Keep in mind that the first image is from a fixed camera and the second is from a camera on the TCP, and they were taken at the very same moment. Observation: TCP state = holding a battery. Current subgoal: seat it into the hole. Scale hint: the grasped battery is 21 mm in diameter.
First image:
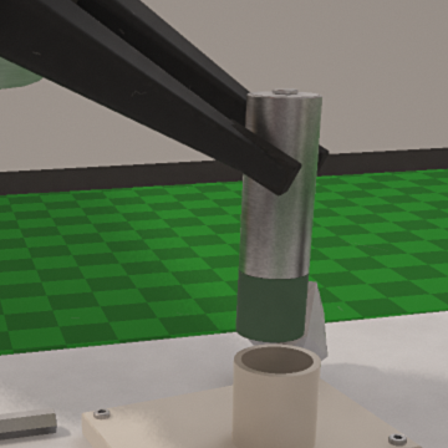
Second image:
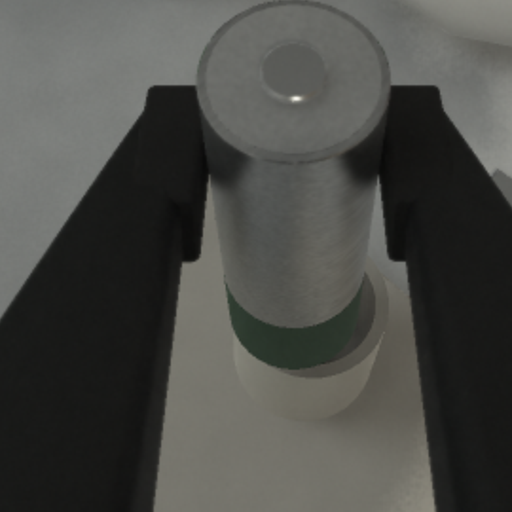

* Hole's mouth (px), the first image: [277, 359]
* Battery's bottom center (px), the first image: [269, 332]
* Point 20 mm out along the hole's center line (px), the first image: [280, 297]
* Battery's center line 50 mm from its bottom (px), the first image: [280, 166]
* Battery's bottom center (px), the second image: [294, 307]
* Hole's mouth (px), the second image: [311, 302]
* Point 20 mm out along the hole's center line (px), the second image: [318, 256]
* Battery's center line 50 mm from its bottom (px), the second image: [293, 163]
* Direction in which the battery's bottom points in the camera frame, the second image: [-0.01, 0.48, 0.88]
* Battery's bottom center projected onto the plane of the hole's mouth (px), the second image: [292, 322]
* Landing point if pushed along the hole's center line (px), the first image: [268, 354]
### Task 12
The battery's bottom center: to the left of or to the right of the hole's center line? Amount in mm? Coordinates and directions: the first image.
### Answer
Left, 2.6 mm
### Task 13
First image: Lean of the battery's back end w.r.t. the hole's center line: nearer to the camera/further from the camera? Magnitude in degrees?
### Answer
Further, 2.1°
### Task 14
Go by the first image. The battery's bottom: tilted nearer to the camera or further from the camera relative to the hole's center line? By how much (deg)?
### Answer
Nearer, 2.1°
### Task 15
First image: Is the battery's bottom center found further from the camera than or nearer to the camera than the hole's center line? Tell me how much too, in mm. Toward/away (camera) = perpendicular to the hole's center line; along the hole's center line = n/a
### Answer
Further, 4.2 mm
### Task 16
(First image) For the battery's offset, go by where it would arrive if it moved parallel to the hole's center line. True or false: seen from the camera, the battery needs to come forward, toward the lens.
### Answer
True
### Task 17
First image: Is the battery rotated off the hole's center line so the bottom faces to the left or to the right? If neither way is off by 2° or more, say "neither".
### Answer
neither
